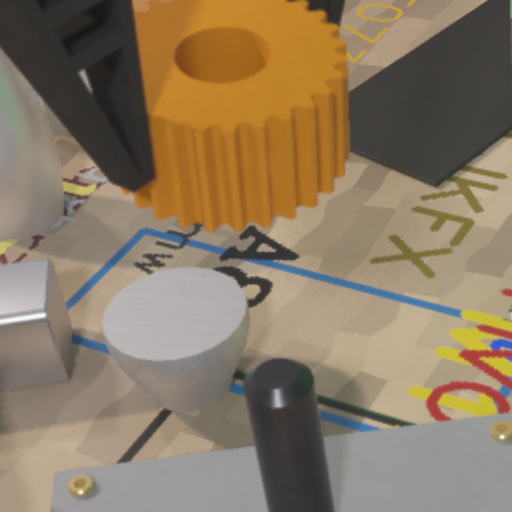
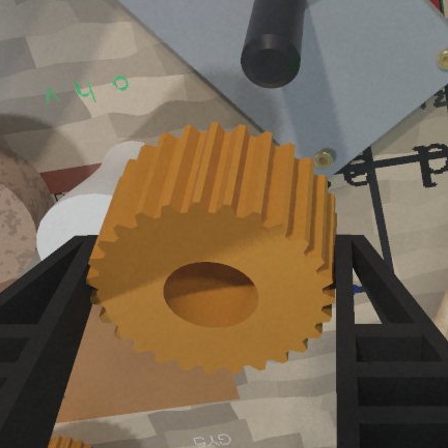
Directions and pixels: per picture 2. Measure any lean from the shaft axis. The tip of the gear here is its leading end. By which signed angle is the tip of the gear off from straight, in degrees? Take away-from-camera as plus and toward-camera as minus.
-7°

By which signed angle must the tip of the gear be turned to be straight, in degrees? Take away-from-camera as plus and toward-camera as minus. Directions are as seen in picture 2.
+7°

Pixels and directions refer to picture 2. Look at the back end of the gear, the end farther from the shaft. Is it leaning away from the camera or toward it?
Away

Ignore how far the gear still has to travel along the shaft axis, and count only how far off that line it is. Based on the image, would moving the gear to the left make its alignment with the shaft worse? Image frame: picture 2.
Yes

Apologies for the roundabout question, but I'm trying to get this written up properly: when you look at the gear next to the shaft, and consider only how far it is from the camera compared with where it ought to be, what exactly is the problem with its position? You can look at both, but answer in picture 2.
It's too far from the camera
